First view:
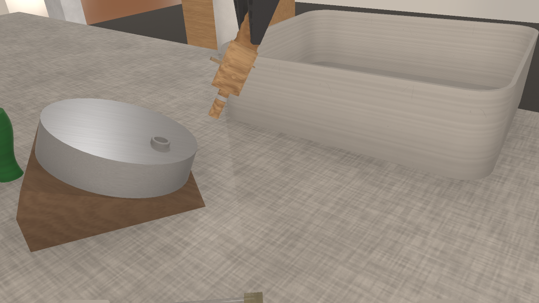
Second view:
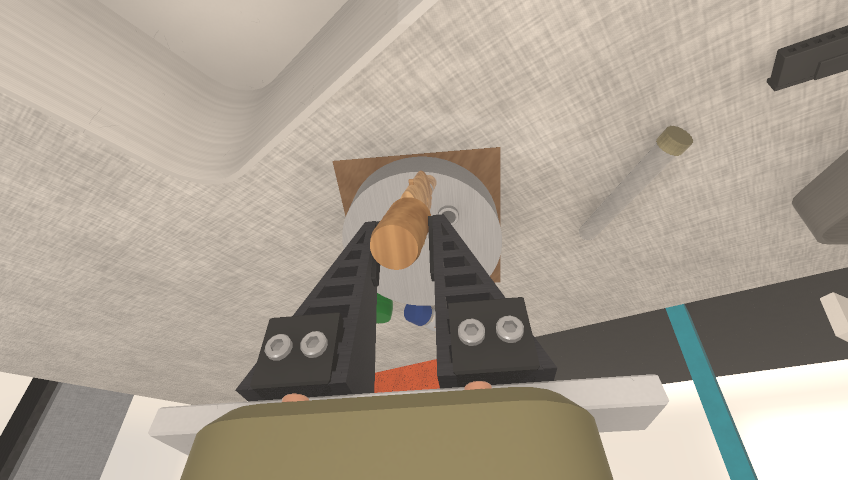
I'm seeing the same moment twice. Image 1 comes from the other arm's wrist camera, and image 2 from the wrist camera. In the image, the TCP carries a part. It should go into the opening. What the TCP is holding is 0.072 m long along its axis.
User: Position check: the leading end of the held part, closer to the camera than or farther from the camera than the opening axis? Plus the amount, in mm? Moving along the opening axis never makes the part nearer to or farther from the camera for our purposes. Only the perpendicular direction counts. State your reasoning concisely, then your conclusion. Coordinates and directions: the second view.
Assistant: The second view: tip at [429, 182], opening at [448, 217]
The first view: tip at [213, 116], opening at [161, 139]
Let g be the gap along the axis, d the offset away from the second view's camera, and s the offset to the right in the second view
s ≈ -10.0 mm
In the second view it looks -16.3 mm out along the axis: 0.49 g + 0.87 d + 0.04 s = -16.3
In the first view it looks 22.0 mm out along the axis: 0.92 g - 0.05 d - 0.39 s = 22.0
Solving: g = 18.1 mm, d = -28.5 mm
Answer: closer, 28.5 mm
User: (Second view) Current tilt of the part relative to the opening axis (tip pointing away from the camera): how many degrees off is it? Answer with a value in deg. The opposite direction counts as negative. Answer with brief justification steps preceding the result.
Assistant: Tip at [429, 182]
50 mm back along its center line: [408, 221]
If it were straight, that would be at [423, 242]
The difference has a component of 19.2 px closer to the camera
At about 2.48 px/mm, that's 19.2 / 2.48 = 7.7 mm
Its back end leans asin(7.7 / 50) = 9° that way, so its tip points farther from the camera
Answer: +9
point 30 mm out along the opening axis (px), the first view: [173, 92]
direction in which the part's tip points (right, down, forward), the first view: [-0.43, 0.88, 0.17]
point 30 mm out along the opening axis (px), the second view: [448, 249]
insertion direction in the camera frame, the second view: [0.05, -0.53, 0.85]
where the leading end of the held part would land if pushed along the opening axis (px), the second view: [430, 167]
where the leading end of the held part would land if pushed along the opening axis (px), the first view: [205, 142]
